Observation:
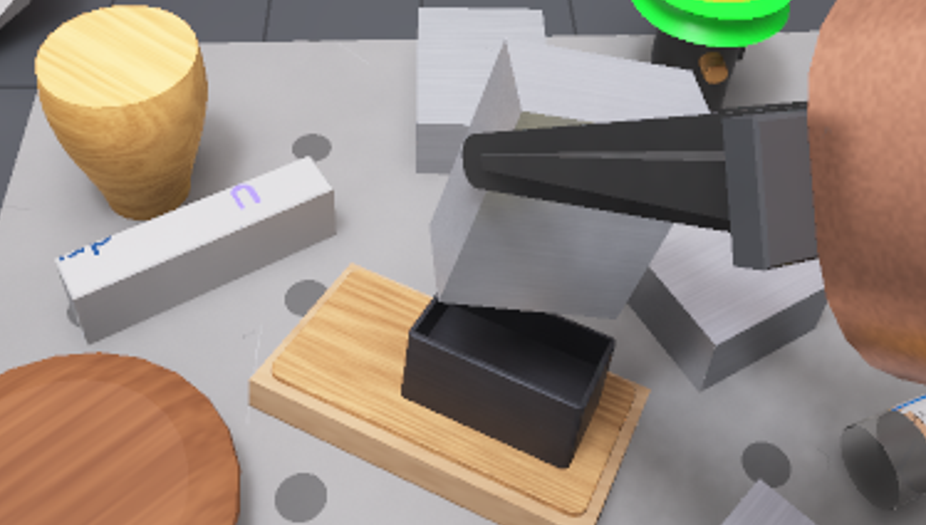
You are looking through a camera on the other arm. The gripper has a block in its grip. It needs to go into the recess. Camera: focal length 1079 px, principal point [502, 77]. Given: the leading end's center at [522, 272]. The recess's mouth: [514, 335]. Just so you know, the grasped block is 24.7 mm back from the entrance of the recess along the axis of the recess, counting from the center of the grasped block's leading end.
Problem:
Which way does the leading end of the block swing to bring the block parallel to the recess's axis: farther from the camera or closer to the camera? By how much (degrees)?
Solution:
closer, 4°
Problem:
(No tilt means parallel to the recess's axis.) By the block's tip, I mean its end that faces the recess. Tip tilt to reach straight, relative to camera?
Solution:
4° toward the camera.
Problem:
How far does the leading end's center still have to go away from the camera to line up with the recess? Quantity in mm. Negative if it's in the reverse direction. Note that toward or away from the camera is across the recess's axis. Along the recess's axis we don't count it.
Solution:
4
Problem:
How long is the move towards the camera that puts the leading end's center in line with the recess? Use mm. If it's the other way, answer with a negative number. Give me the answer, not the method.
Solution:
-4
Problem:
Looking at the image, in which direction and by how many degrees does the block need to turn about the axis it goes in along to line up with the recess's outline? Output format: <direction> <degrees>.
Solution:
clockwise 33
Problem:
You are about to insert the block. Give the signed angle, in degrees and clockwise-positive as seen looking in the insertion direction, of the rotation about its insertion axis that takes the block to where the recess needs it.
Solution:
+33°
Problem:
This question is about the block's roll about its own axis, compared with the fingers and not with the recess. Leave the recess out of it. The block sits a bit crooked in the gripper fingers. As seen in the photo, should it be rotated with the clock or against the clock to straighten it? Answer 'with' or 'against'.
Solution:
against
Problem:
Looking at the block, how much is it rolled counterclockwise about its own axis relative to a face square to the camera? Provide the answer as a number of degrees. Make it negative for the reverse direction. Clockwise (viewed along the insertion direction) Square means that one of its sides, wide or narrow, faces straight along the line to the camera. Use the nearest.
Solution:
29
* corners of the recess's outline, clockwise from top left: [455, 275], [611, 339], [580, 403], [414, 331]
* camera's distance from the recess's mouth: 27.5 cm
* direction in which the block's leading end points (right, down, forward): [-0.31, 0.75, 0.58]
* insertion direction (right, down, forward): [-0.14, 0.84, 0.53]
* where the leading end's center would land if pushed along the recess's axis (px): [506, 347]
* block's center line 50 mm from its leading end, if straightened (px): [559, 93]
